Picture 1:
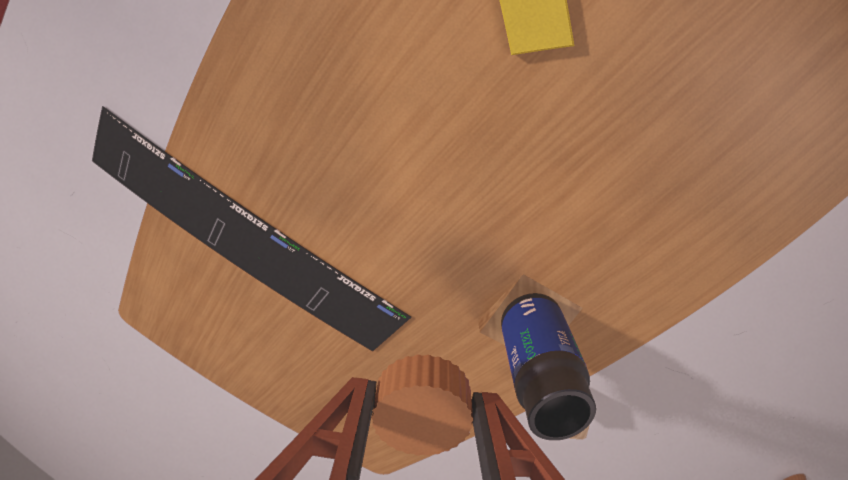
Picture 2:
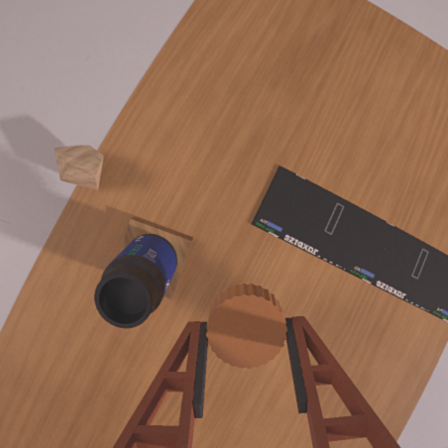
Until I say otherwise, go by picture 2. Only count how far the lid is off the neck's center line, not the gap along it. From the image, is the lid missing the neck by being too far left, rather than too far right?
No
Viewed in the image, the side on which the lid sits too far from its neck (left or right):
Right
